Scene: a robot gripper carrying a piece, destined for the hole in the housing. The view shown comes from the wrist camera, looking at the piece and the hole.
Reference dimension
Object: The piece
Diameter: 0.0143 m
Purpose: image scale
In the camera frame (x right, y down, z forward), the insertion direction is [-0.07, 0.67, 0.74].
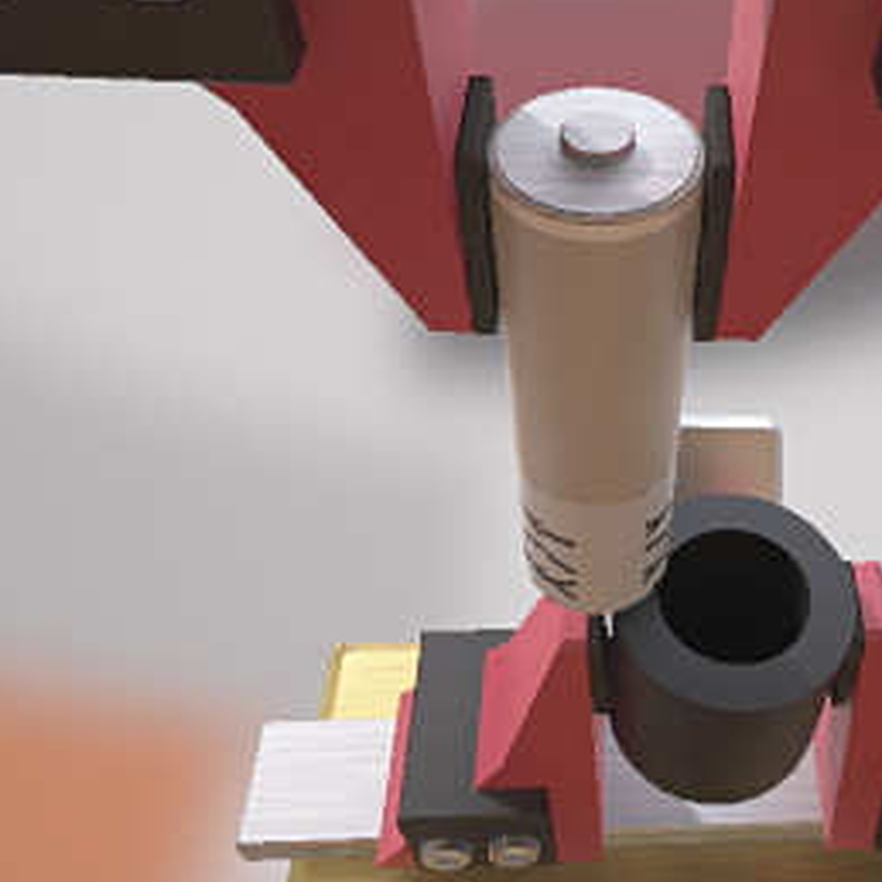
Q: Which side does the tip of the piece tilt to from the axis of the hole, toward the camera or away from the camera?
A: Away
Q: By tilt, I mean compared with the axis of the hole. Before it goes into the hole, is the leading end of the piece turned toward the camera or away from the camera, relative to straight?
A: away
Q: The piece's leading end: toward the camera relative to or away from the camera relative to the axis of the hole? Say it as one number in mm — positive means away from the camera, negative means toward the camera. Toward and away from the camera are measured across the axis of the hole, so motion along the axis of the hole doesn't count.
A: 2
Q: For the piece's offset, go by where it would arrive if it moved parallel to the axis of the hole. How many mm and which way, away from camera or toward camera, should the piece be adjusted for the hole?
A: 2 mm toward the camera.
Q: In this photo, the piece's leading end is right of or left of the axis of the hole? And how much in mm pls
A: Left, 14 mm
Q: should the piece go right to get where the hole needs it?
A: yes
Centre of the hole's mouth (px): (734, 593)
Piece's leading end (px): (596, 551)
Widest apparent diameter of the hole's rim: 155 px
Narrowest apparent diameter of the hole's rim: 134 px
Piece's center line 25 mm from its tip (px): (596, 393)
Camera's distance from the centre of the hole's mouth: 10.7 cm
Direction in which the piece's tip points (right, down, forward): [-0.06, 0.65, 0.76]
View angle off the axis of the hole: 31 deg
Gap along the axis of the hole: 1 mm
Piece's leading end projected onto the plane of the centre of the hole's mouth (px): (596, 555)
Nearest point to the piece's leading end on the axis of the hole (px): (735, 589)
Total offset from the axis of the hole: 14 mm
